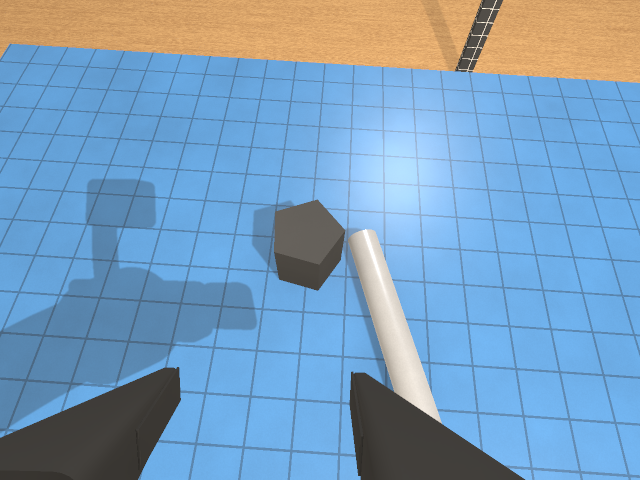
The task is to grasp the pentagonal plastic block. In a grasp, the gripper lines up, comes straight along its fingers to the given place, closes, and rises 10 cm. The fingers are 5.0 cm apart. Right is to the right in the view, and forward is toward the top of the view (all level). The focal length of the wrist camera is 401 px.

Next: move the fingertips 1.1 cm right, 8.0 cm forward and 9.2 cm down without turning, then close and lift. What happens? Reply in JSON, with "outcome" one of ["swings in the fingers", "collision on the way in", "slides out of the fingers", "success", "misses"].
{"outcome": "slides out of the fingers"}

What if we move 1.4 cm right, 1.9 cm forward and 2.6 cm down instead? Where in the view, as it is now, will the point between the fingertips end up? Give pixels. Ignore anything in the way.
(312, 341)

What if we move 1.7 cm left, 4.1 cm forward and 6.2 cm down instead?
(248, 313)
